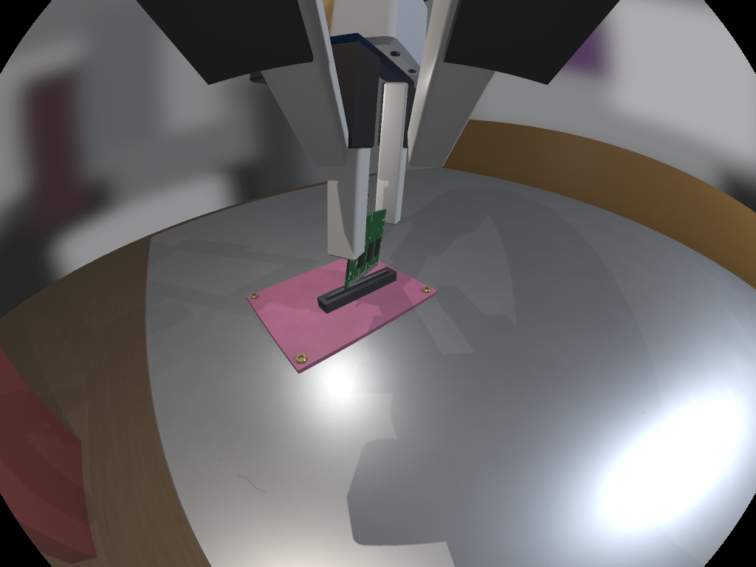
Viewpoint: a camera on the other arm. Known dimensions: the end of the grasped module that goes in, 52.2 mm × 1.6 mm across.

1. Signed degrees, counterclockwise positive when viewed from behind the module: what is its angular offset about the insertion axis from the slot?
+28
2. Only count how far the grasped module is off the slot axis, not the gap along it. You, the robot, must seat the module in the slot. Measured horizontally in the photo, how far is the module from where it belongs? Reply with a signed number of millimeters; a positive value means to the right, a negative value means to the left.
+2.7 mm
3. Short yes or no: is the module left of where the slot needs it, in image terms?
No
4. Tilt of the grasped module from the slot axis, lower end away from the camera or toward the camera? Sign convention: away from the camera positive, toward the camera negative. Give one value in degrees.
-7
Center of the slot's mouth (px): (359, 283)
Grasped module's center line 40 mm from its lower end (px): (371, 216)
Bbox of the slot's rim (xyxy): [324, 270, 389, 300]
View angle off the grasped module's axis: 67°
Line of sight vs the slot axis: 58°
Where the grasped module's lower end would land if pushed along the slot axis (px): (363, 286)
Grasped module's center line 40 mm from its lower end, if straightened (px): (360, 218)
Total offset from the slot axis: 4.2 mm
